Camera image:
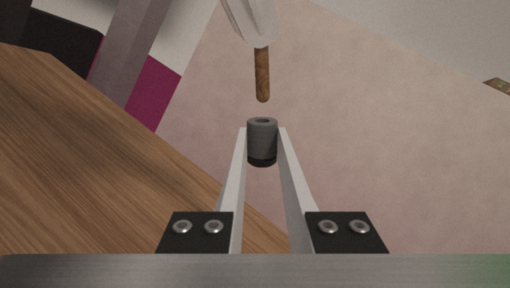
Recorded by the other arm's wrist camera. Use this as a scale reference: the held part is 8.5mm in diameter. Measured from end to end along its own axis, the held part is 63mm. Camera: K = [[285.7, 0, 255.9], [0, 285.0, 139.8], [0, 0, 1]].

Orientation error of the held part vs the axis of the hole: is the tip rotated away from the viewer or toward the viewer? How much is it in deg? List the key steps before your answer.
If it were straight, the held part would be seen about 78° from end-on
It's seen about 87° from end-on
Its back end leans 87 - 78 = 9° away from the viewer, so its tip points toward the viewer
=> 9 degrees toward
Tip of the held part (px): [263, 102]
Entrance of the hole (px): [262, 120]
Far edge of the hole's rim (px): [262, 118]
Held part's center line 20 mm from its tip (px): [261, 69]
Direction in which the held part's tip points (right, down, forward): [0.04, 0.98, 0.18]

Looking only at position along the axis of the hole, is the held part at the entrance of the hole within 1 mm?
No
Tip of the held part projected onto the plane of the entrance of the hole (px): [263, 119]
